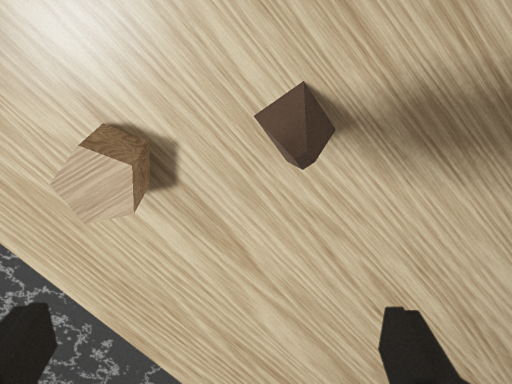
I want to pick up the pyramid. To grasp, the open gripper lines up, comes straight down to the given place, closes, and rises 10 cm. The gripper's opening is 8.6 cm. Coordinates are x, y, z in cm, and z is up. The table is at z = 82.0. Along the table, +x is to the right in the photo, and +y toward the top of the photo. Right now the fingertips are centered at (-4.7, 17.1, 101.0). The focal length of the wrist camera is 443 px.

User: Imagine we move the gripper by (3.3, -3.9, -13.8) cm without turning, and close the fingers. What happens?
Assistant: The fingers miss it, and close on air.

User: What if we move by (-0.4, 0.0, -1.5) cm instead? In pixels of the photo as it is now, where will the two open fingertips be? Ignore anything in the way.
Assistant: (62, 288) and (354, 291)

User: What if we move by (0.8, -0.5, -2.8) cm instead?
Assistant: (116, 275) and (381, 278)

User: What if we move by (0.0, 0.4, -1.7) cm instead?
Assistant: (75, 273) and (367, 276)
